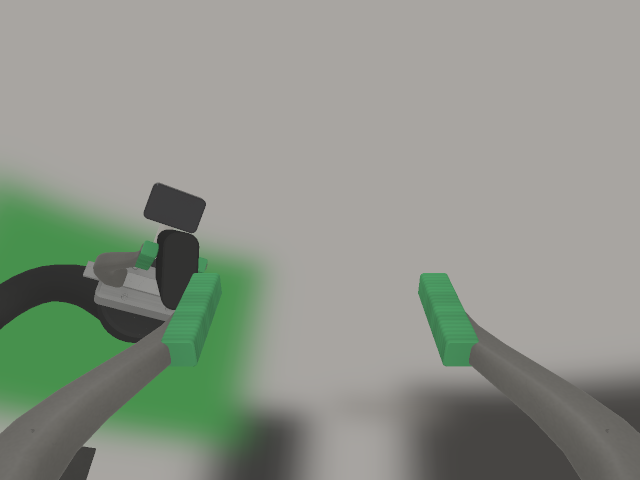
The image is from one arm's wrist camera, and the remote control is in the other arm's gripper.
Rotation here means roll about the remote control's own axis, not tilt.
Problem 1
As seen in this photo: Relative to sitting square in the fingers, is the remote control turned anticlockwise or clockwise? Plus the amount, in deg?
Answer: 16° anticlockwise

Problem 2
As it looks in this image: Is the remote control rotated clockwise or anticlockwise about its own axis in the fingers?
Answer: anticlockwise

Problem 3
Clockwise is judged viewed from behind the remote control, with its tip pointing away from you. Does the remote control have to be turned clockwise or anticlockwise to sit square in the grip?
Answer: anticlockwise

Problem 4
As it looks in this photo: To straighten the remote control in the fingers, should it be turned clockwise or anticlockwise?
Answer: clockwise
